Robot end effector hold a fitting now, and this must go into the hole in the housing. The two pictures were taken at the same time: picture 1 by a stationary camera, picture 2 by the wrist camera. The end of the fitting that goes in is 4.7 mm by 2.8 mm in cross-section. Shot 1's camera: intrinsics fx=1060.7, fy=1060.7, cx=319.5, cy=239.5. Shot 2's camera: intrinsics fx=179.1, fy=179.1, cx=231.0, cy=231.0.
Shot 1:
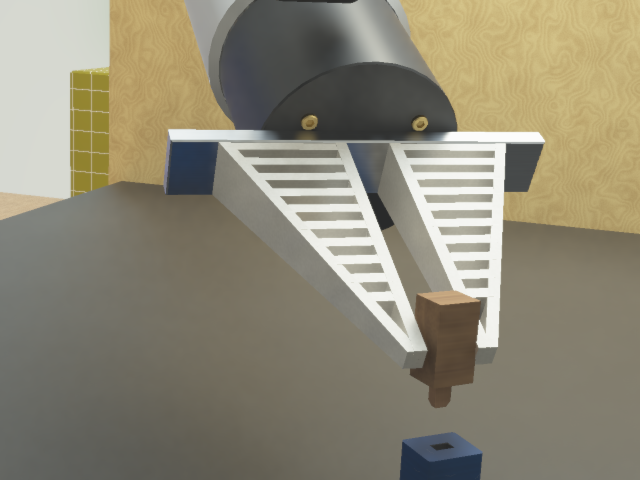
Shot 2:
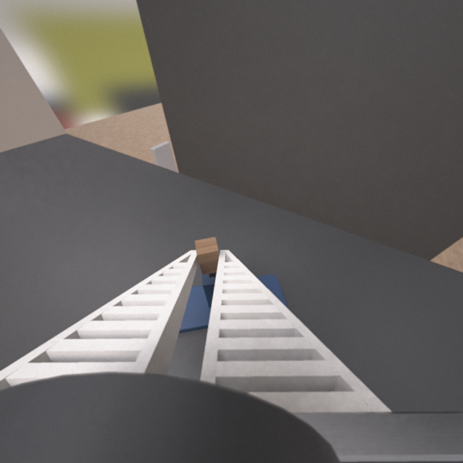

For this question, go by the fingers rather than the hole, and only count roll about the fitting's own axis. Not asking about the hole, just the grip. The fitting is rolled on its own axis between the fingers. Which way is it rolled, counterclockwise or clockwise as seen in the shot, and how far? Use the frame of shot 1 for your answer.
Counterclockwise, 13°

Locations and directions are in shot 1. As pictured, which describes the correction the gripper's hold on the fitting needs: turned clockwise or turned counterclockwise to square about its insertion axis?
It needs to be turned clockwise.

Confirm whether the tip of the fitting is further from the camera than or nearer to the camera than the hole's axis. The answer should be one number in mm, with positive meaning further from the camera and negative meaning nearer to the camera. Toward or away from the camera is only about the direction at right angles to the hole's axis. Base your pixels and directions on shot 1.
2

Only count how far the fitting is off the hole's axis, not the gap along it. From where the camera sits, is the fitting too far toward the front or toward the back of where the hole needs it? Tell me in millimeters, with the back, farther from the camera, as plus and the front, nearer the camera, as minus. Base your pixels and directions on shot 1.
+2 mm
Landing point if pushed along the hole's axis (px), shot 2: (213, 278)
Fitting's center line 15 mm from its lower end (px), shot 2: (209, 258)
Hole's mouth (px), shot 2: (212, 275)
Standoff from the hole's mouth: 9 mm
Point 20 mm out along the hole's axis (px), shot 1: (448, 369)
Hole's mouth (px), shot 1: (442, 446)
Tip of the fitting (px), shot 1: (438, 406)
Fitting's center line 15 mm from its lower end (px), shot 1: (444, 347)
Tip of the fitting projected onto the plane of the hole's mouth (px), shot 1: (435, 441)
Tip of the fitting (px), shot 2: (211, 271)
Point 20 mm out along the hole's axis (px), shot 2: (209, 258)
